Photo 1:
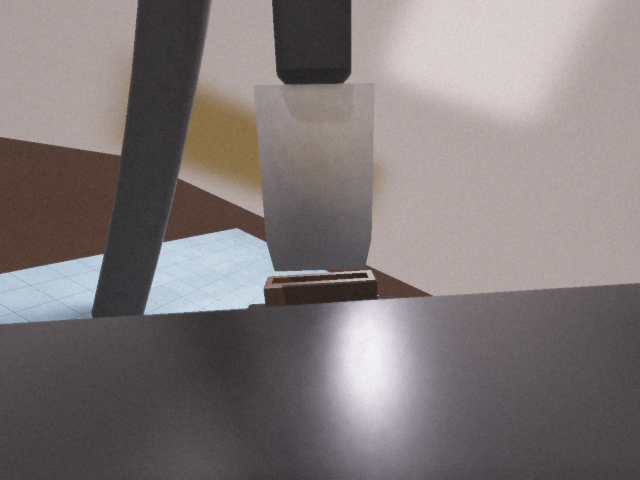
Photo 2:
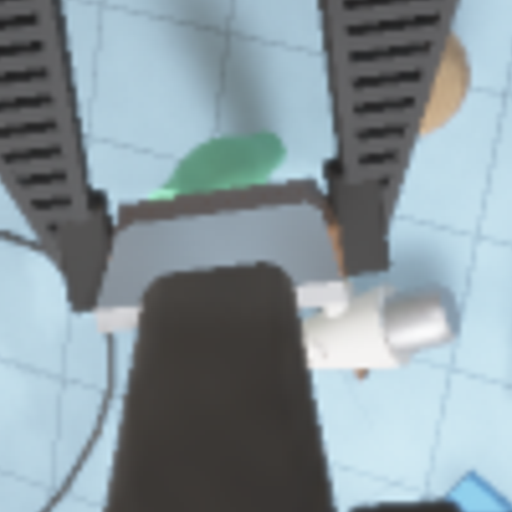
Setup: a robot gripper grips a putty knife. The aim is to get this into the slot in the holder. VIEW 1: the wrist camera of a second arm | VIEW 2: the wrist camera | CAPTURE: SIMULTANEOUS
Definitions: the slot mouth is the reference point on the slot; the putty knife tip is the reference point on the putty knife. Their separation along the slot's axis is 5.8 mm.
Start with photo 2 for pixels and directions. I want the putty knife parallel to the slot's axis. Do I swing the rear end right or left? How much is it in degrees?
Right, 1 degree
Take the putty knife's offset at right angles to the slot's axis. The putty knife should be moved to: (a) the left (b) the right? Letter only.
b
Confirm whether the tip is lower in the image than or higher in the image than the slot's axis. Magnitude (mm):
Higher, 8 mm
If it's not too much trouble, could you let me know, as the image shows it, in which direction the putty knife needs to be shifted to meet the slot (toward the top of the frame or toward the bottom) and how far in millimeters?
Toward the bottom of the frame, 8 mm
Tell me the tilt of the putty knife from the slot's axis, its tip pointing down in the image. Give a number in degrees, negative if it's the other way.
-1
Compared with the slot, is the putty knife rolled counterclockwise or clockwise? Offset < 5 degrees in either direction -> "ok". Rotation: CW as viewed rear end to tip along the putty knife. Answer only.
ok
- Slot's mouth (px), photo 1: (320, 277)
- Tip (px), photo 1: (319, 269)
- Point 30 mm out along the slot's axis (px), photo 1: (313, 169)
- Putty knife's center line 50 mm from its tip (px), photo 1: (313, 41)
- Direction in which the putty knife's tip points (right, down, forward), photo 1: [0.02, 0.96, 0.27]
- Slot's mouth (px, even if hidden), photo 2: (227, 269)
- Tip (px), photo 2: (219, 218)
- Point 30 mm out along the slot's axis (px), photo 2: (235, 331)
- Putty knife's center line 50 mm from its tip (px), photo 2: (220, 330)
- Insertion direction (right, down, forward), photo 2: [-0.03, -0.21, 0.98]
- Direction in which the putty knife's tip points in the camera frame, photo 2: [-0.01, -0.22, 0.97]
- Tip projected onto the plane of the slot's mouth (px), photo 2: (218, 209)
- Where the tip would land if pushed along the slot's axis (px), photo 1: (321, 290)
